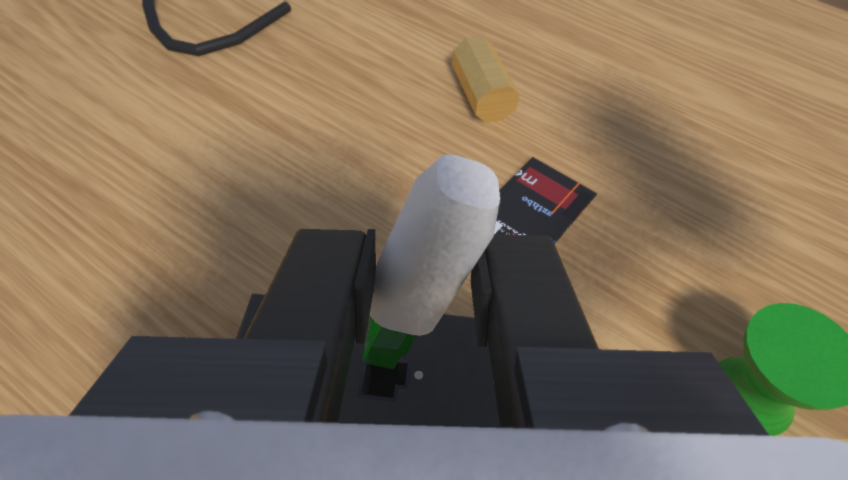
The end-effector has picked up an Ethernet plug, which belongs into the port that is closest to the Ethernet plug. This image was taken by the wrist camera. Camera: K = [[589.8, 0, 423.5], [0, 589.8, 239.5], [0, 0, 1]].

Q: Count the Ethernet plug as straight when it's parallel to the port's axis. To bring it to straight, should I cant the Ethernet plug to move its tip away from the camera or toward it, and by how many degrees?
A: Tip away from the camera, 2°

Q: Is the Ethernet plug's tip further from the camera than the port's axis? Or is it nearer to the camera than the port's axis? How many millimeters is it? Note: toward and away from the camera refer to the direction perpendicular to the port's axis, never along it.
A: 0.0 mm

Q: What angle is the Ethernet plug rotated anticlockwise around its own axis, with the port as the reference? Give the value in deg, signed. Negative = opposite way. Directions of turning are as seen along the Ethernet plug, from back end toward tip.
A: +4

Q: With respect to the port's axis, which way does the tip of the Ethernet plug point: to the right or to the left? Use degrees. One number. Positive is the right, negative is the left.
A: -17

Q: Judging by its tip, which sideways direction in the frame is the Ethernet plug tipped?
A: Left
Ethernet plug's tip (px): [380, 342]
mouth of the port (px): [381, 371]
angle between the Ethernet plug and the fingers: 71°
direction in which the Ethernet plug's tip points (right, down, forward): [-0.34, 0.65, 0.68]
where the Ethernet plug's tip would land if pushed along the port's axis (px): [380, 371]
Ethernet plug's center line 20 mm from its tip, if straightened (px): [379, 286]
